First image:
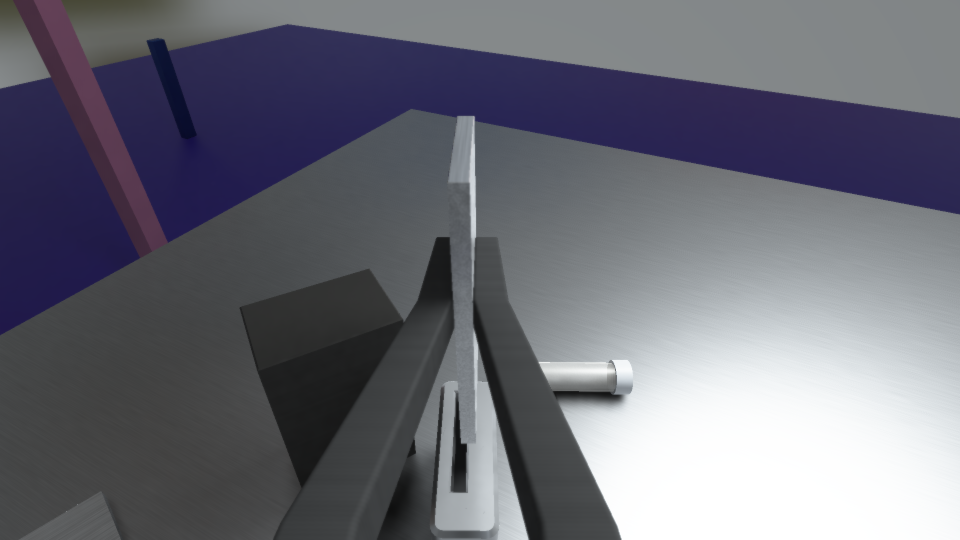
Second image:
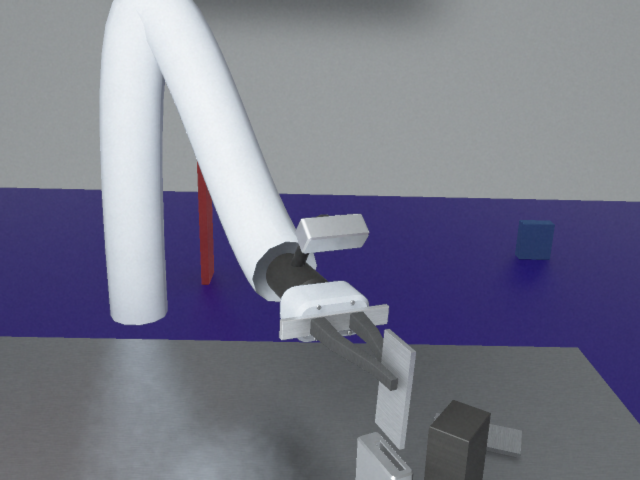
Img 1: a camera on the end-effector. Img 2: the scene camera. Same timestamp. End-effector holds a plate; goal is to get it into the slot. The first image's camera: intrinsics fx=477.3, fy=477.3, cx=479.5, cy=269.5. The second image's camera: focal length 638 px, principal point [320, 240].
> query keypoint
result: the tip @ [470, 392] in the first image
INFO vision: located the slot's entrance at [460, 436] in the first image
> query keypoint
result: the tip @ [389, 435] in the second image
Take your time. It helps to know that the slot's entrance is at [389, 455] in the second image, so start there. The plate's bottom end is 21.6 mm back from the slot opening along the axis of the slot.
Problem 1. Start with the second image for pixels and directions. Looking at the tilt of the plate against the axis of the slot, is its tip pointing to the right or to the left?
left

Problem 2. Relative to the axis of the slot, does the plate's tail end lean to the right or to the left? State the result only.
right

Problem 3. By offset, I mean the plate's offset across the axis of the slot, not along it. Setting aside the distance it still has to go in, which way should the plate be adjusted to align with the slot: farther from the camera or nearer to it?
Farther

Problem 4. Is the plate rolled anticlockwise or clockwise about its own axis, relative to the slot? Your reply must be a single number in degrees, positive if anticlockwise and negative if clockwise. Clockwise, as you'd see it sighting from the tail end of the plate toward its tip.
-1

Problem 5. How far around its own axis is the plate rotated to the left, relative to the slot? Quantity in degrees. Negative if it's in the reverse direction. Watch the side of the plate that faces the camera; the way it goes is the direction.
1

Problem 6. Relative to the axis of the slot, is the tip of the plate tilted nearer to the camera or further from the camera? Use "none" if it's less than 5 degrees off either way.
none

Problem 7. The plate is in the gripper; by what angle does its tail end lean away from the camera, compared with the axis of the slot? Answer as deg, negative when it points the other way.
0

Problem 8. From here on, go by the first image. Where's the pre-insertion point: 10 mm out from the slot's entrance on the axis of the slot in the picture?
[460, 419]

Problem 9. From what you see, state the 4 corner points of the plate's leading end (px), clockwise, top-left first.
[465, 349], [477, 349], [475, 444], [461, 443]

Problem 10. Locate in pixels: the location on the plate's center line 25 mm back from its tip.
[468, 336]

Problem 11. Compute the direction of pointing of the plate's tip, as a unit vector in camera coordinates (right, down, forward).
[0.01, 0.81, 0.59]

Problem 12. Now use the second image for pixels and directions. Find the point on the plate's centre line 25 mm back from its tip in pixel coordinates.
[392, 407]

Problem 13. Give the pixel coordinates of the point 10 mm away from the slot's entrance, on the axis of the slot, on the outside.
[390, 444]

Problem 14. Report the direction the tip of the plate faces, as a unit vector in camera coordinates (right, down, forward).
[-0.06, 0.95, 0.32]

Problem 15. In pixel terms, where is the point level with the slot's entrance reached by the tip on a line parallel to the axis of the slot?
[387, 457]

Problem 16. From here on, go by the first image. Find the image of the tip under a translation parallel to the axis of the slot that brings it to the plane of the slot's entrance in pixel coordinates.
[469, 431]
